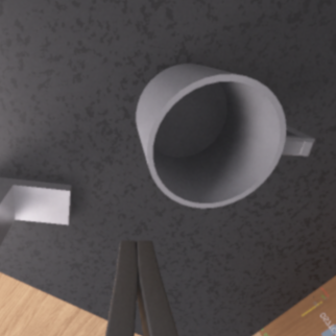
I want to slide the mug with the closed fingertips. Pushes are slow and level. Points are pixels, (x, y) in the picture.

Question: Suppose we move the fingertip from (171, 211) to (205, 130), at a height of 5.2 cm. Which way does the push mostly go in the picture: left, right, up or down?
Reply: up

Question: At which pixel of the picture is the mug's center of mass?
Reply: (200, 126)

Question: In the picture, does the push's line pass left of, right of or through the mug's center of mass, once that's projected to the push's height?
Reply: Through it

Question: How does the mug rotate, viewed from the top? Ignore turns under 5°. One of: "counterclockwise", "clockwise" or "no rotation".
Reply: no rotation
